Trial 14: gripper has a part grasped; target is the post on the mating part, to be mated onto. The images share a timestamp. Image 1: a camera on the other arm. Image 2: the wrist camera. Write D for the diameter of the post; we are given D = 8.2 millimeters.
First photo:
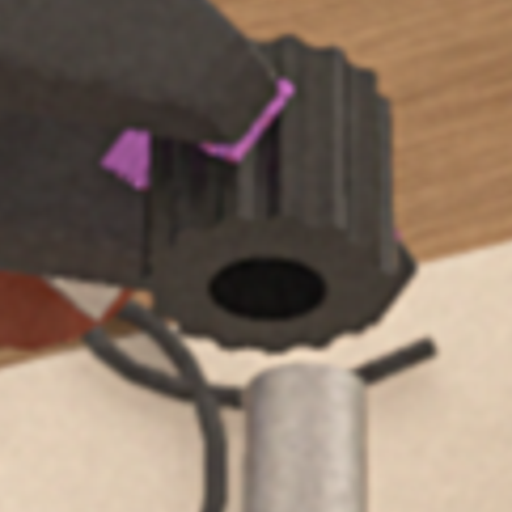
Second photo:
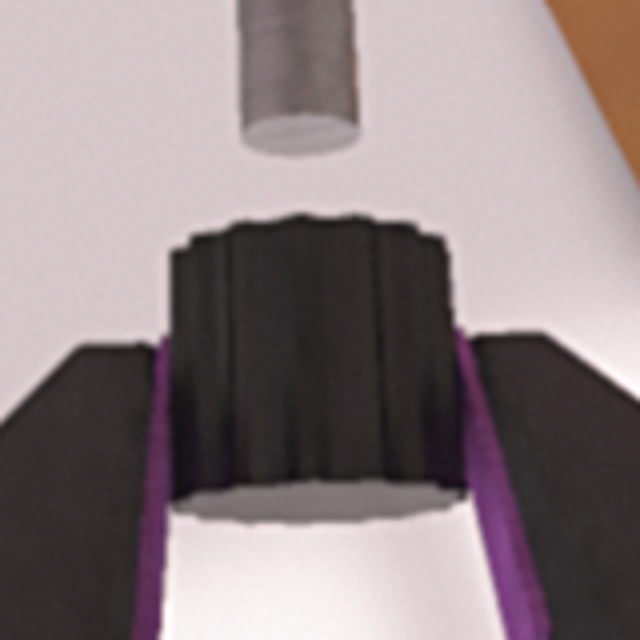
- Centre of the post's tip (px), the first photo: (305, 393)
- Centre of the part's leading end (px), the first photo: (267, 290)
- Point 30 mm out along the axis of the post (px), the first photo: (309, 47)
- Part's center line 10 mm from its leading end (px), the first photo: (270, 175)
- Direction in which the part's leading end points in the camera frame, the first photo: [-0.03, 0.87, -0.49]
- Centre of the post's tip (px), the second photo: (300, 136)
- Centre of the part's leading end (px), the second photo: (308, 255)
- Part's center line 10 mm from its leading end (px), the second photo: (315, 413)
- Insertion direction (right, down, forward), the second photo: [-0.03, -0.93, 0.36]
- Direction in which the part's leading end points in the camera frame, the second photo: [-0.03, -0.93, 0.36]
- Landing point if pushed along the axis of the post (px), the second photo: (303, 120)
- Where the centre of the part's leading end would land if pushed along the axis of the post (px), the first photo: (264, 404)

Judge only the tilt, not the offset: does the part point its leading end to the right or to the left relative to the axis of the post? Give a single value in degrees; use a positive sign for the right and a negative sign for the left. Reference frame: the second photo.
0

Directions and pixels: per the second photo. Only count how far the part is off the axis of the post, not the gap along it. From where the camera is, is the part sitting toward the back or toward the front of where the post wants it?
front

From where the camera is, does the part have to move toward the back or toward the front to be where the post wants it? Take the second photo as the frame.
back
